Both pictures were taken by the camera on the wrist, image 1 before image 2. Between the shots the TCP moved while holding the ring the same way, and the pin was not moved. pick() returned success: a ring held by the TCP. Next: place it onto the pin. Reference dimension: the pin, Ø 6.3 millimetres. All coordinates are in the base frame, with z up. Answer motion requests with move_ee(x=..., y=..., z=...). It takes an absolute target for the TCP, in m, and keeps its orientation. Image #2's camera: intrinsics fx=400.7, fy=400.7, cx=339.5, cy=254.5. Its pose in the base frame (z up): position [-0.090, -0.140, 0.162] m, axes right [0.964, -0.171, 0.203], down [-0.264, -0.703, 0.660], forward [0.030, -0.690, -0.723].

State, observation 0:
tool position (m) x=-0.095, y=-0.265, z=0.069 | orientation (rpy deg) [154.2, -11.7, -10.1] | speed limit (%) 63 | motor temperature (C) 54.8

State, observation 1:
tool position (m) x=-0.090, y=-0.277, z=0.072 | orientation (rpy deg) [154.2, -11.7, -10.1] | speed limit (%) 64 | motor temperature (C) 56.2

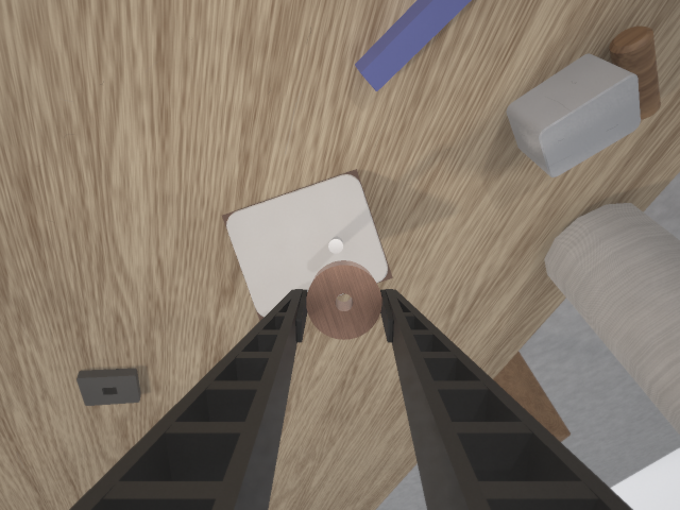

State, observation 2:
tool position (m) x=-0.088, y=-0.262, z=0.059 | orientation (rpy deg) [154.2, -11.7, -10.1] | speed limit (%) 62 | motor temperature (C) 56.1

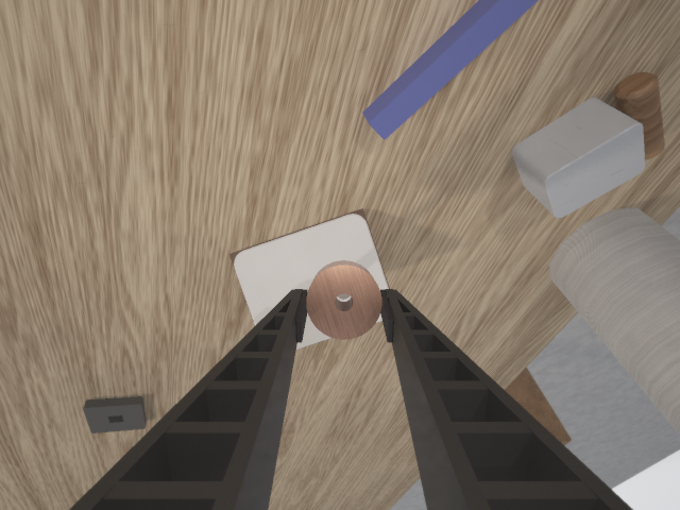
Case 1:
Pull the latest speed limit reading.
62%

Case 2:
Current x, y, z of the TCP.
x=-0.088, y=-0.262, z=0.059

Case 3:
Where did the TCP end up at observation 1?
x=-0.090, y=-0.277, z=0.072
